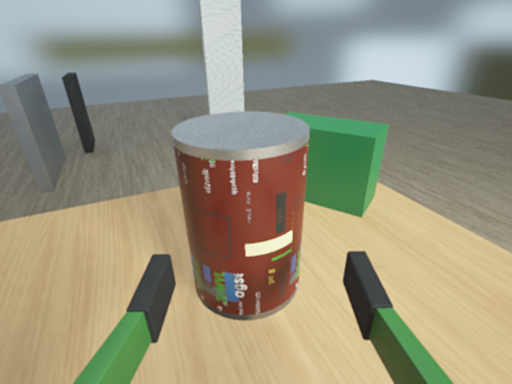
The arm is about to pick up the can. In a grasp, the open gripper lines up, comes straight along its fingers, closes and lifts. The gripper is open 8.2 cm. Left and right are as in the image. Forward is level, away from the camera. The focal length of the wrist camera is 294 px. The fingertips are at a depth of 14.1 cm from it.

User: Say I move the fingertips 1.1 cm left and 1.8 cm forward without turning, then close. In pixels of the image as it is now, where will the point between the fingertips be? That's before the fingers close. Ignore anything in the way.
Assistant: (237, 245)

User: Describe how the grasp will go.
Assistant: A finger catches its edge, and pushes it aside.

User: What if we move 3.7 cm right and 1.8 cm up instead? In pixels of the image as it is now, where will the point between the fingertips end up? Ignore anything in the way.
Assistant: (339, 237)

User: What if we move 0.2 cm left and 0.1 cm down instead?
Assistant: (255, 269)

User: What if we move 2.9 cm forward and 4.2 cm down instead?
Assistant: (259, 285)

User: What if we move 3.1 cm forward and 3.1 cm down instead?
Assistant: (259, 271)

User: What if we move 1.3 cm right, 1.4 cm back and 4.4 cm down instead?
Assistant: (285, 352)

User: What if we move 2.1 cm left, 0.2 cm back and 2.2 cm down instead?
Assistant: (218, 304)

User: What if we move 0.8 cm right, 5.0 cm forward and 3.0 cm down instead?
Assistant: (269, 250)

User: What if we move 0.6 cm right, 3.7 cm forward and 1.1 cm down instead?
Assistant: (267, 238)
